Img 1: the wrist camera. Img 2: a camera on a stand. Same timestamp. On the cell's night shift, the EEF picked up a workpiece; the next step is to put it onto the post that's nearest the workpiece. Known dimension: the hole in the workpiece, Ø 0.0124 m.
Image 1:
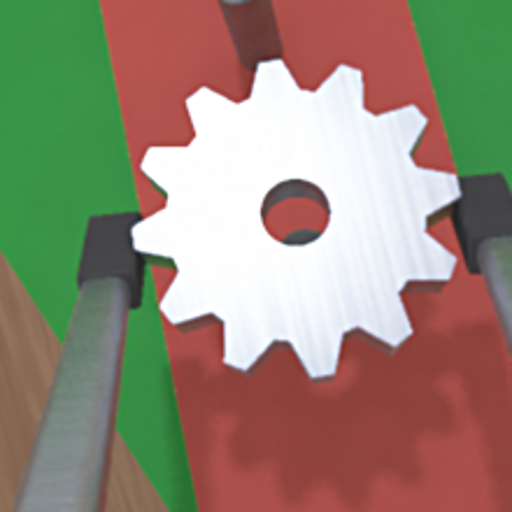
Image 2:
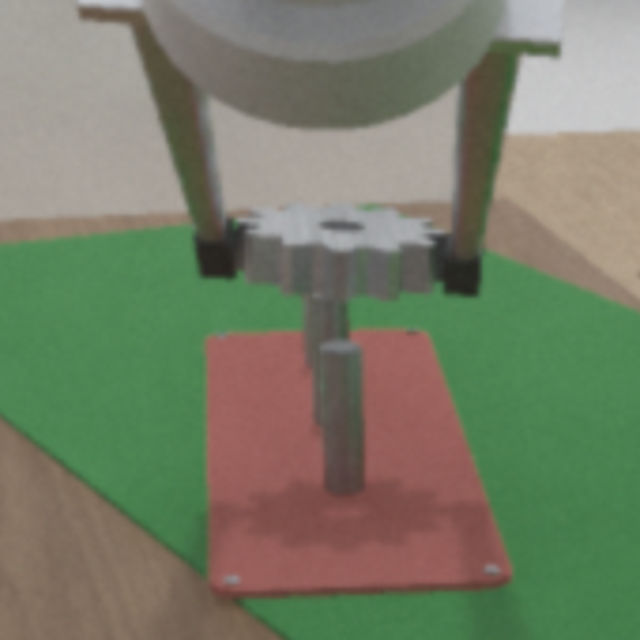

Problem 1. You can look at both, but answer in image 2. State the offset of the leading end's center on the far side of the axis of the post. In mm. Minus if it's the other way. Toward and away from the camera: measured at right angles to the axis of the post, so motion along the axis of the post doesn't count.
+1

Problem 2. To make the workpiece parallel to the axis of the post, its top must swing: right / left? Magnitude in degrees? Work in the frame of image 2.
left, 3°

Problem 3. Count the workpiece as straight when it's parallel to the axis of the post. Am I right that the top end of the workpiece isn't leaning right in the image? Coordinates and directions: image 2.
No

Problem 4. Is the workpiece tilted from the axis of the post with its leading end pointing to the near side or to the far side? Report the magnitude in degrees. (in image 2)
far side, 1°

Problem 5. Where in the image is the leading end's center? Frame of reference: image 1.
[297, 230]

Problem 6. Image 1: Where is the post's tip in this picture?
[304, 256]

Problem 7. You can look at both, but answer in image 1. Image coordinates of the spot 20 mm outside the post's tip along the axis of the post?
[295, 232]

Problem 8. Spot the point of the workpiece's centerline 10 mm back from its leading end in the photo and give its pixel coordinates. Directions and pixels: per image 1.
[295, 216]

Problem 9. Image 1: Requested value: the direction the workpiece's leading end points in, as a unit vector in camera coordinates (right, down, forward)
[0.08, 0.27, 0.96]

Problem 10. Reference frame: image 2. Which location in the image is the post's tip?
[340, 345]

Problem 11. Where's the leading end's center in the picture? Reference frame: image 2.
[340, 275]

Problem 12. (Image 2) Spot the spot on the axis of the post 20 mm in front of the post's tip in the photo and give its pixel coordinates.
[338, 271]

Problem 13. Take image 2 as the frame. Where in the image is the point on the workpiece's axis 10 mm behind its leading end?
[341, 238]

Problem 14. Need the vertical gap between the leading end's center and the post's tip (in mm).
19 mm

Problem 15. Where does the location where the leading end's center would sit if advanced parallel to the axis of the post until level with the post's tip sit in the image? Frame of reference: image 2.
[342, 344]

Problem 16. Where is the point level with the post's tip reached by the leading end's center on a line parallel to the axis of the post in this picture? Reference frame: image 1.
[305, 252]

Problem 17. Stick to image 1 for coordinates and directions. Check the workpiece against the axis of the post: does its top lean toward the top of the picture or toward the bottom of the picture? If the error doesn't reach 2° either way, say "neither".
neither
